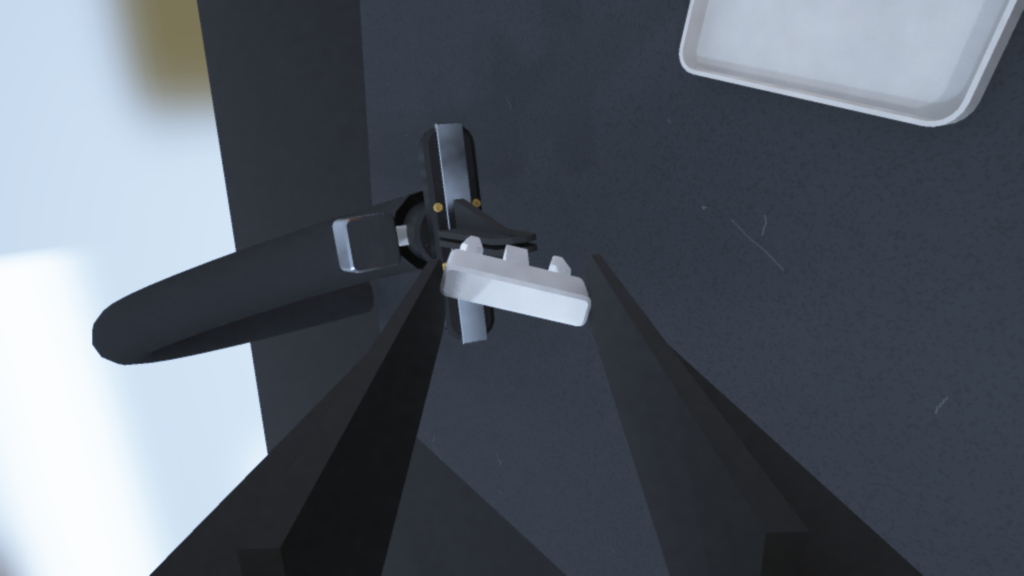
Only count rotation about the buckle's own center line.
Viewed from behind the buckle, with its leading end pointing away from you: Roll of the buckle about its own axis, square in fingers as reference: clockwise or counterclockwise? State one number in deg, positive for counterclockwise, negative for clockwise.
-16
